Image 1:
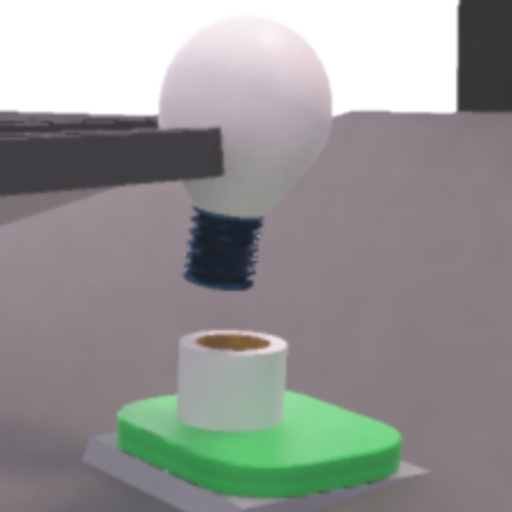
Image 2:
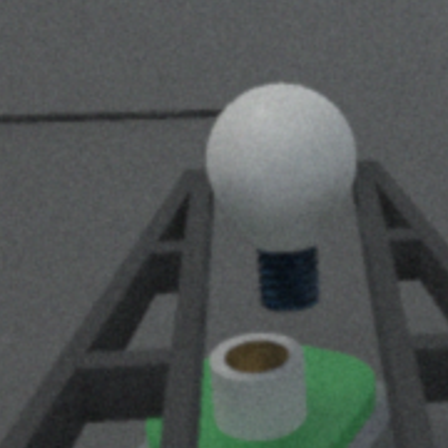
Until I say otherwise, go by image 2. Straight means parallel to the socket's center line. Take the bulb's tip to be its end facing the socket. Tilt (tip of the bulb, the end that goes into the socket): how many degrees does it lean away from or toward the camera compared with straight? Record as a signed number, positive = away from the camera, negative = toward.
-7°
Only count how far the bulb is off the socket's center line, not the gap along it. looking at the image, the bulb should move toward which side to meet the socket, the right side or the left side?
the left side
